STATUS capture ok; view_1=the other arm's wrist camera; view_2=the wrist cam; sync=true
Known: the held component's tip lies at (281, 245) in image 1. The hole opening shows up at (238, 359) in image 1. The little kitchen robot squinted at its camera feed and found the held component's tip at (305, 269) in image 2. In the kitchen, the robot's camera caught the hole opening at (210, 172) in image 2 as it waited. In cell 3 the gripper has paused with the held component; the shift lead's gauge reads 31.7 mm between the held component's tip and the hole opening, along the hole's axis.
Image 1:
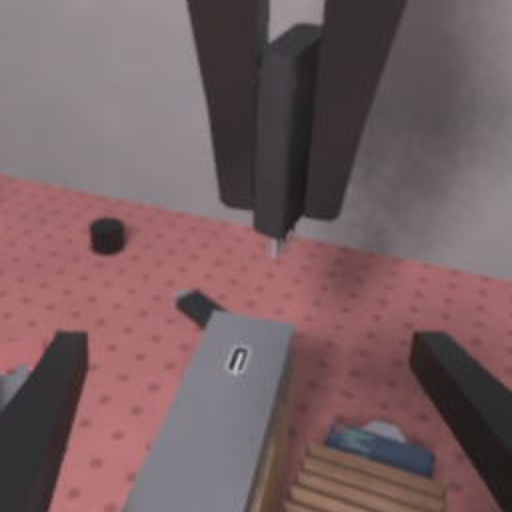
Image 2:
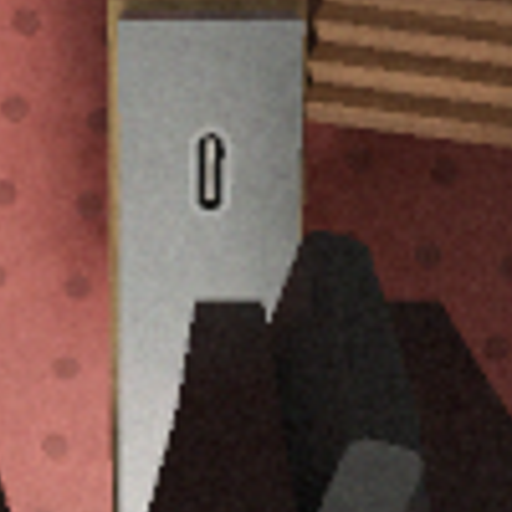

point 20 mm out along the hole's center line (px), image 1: (242, 284)
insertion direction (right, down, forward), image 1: [0.01, 0.83, 0.56]

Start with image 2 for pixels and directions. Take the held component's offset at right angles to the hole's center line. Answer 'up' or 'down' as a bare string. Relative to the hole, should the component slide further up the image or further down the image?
up

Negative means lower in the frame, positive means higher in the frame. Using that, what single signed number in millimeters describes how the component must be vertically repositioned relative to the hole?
+2.4 mm

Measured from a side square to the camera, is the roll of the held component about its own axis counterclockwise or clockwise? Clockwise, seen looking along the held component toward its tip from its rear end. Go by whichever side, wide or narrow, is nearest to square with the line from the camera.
clockwise

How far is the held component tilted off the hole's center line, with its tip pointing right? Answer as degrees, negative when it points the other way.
0

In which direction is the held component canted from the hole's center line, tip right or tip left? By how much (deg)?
0°
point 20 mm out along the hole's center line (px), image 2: (216, 214)
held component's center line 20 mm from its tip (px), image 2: (328, 379)

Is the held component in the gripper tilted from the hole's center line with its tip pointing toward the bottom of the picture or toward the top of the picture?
up

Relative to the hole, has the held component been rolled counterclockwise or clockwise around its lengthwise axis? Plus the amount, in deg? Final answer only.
17° clockwise
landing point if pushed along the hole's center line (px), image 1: (270, 372)
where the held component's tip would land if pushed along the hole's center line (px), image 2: (279, 193)
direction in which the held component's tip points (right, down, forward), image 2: [0.00, -0.39, 0.92]

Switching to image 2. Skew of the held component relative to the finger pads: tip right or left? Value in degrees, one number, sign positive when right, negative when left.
0

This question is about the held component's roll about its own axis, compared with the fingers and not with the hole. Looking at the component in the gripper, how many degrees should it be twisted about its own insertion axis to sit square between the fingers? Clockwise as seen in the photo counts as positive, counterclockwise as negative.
-17°

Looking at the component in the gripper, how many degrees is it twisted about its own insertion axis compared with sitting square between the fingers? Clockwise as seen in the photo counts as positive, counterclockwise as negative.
17°
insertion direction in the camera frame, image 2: [0.01, -0.23, 0.97]
